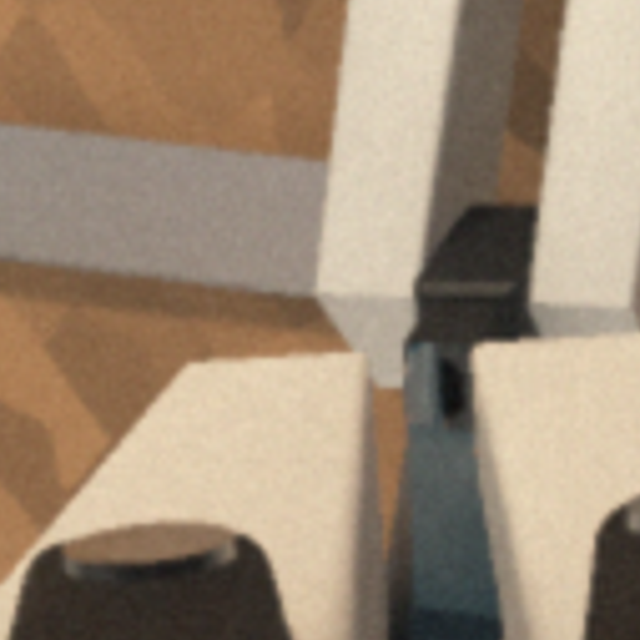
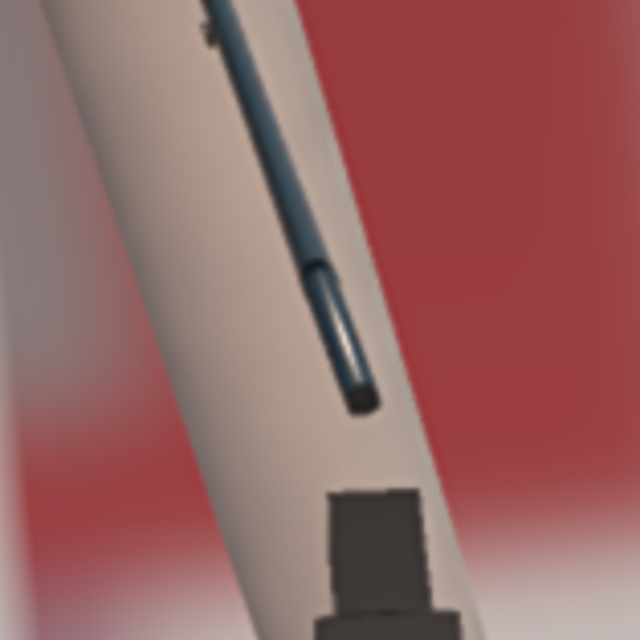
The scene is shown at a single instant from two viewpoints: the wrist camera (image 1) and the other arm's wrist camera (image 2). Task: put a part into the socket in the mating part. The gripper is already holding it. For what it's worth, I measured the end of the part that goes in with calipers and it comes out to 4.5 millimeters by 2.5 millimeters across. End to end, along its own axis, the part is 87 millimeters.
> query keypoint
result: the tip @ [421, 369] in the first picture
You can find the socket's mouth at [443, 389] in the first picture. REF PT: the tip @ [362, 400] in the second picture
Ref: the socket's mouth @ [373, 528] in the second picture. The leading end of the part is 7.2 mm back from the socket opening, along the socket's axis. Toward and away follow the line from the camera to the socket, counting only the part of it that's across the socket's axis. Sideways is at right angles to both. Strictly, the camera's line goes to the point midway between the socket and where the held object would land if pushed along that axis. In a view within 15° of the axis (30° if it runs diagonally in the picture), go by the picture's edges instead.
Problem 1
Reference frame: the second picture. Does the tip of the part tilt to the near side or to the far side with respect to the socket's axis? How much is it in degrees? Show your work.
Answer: Tip at [362, 400]
30 mm back along its center line: [233, 46]
If it were straight, that would be at [334, 95]
The difference has a component of 69.8 px to the near side
At about 11.47 px/mm, that's 69.8 / 11.47 = 6.1 mm
Its tail end leans asin(6.1 / 30) = 12° that way, so its tip points to the far side
Final answer: Far side, 12 degrees
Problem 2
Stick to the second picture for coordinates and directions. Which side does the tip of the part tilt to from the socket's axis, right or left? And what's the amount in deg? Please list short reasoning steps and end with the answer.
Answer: Tip at [362, 400]
30 mm back along its center line: [233, 46]
If it were straight, that would be at [334, 95]
The difference has a component of 93.6 px left
At about 13.59 px/mm, that's 93.6 / 13.59 = 6.9 mm
Its tail end leans asin(6.9 / 30) = 13° that way, so its tip points right
Final answer: Right, 13 degrees
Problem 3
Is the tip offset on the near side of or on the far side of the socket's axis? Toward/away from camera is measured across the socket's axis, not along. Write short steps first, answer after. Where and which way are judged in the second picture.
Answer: The second picture: tip at [362, 400], socket at [373, 528]
The first picture: tip at [421, 369], socket at [443, 389]
Let g be the gap along the axis, d the offset away from the second picture's camera, and s the offset to the right in the second picture
s ≈ 0.1 mm
In the second picture it looks 8.5 mm out along the axis: 0.79 g - 0.61 d = 8.5
In the first picture it looks -0.5 mm out along the axis: 0.42 g + 0.79 d + 0.44 s = -0.5
Solving: g = 7.3 mm, d = -4.5 mm
Final answer: Near side
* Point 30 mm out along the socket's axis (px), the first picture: [353, 545]
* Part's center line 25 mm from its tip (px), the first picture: [425, 428]
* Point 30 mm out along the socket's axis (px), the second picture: [343, 211]
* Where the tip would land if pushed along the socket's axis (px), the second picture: [370, 485]
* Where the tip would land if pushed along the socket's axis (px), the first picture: [440, 337]
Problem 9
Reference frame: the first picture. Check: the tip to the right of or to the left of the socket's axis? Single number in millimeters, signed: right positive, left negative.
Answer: -2.4
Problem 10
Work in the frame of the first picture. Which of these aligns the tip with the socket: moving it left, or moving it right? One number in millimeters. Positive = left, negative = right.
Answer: -2.4
